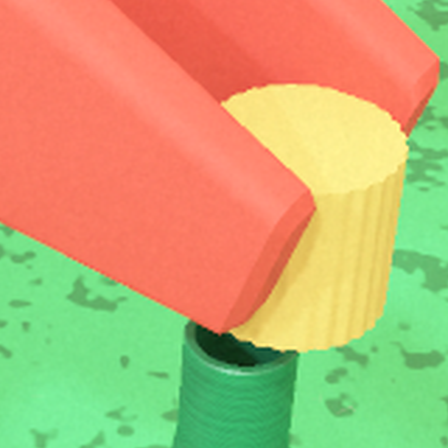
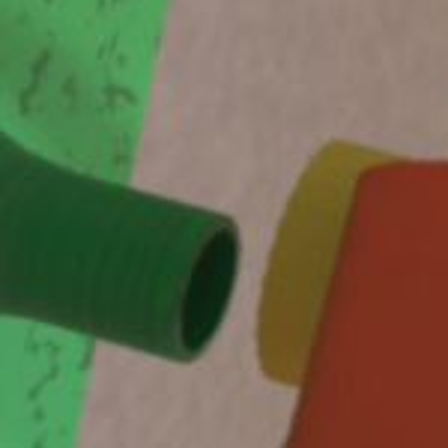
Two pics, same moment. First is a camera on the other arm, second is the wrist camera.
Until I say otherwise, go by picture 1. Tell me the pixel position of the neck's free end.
(241, 335)

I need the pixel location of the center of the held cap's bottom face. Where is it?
(288, 290)

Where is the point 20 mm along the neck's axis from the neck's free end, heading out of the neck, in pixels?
(258, 160)

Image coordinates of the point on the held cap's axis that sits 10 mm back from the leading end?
(298, 202)

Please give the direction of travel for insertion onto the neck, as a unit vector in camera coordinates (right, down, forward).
[-0.04, 0.81, 0.58]

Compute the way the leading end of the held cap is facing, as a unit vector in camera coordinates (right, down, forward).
[-0.04, 0.81, 0.58]

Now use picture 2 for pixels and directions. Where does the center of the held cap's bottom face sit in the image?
(307, 260)

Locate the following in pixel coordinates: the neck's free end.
(209, 290)

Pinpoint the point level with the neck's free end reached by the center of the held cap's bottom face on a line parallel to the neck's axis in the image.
(225, 237)

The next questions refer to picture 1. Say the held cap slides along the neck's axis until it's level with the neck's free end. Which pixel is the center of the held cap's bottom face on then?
(283, 342)

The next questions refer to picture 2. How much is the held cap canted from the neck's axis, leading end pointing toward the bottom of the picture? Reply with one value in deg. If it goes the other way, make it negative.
0

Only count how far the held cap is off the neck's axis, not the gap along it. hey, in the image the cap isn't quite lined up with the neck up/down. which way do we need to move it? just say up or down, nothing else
down

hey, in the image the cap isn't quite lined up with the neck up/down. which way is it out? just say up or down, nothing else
up
